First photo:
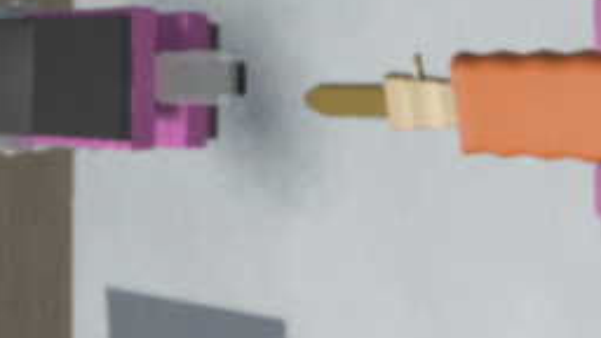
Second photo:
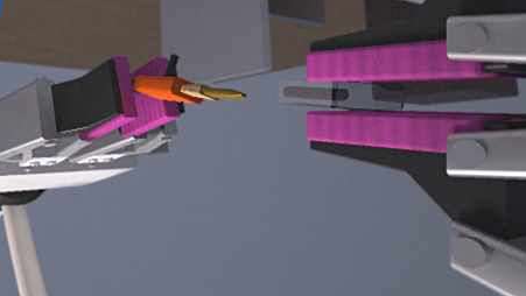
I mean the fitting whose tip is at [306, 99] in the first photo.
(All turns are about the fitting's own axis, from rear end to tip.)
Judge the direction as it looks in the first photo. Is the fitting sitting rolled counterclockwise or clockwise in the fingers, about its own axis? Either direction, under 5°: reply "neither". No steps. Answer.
counterclockwise

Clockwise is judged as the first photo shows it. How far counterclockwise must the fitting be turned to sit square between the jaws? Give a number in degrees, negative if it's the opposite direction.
-17.5

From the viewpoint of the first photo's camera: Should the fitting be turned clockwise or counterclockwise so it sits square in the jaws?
clockwise

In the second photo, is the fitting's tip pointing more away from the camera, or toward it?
toward
